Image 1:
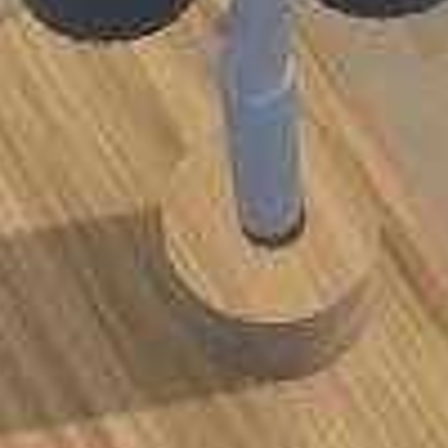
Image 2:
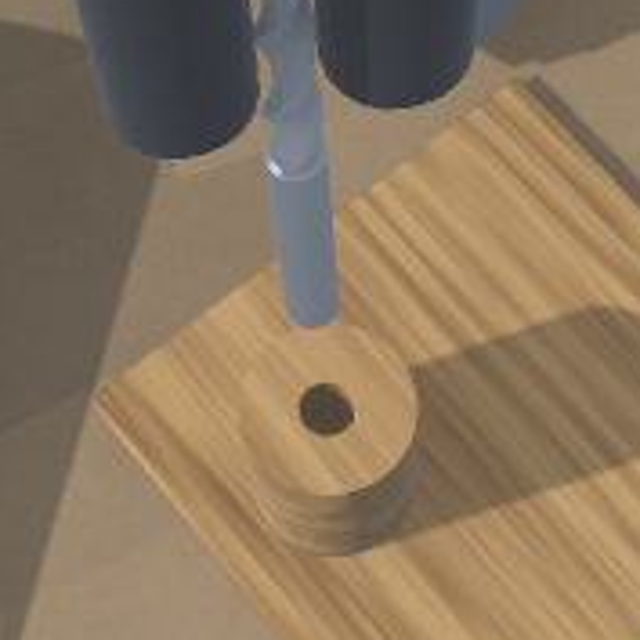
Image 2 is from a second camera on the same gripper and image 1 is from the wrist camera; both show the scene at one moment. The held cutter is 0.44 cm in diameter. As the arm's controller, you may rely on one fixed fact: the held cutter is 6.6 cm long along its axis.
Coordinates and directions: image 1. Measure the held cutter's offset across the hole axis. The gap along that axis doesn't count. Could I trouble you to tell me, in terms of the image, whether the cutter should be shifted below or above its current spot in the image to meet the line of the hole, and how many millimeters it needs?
Above, 3.5 mm
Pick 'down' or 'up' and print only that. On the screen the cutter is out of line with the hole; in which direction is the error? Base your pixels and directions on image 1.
down
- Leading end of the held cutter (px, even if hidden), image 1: (268, 205)
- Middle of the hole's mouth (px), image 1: (271, 216)
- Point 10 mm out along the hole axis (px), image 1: (267, 177)
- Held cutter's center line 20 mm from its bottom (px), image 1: (260, 116)
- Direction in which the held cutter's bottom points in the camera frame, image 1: [0.07, 0.31, 0.95]
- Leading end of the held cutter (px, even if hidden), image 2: (312, 304)
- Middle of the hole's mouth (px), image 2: (327, 408)
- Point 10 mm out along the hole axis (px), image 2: (323, 368)
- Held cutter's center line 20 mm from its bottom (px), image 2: (301, 206)
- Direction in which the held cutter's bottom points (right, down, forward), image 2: [0.08, 0.42, 0.90]
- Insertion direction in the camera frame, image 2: [0.08, 0.42, 0.90]
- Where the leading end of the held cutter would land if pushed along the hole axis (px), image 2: (319, 370)
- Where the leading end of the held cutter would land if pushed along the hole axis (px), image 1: (273, 264)
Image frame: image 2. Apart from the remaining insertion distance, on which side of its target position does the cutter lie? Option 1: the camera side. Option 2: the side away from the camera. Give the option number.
2
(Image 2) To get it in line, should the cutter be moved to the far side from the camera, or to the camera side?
To the camera side, 3.5 mm.
